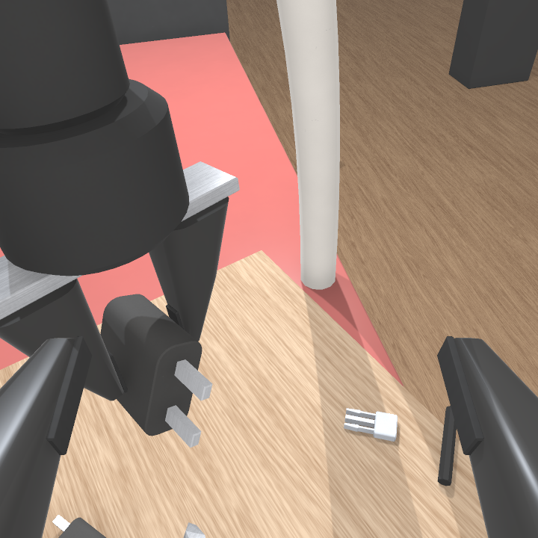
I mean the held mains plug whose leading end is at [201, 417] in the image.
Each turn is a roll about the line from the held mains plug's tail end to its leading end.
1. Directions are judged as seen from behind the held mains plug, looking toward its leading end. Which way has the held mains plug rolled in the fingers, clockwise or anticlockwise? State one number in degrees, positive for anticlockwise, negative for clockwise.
27
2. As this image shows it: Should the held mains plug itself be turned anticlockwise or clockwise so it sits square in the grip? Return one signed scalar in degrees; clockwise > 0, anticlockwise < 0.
-27
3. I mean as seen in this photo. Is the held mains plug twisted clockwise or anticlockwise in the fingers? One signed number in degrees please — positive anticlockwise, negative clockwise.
-27
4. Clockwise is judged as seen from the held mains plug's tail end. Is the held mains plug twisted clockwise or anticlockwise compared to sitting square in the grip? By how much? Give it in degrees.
27° anticlockwise
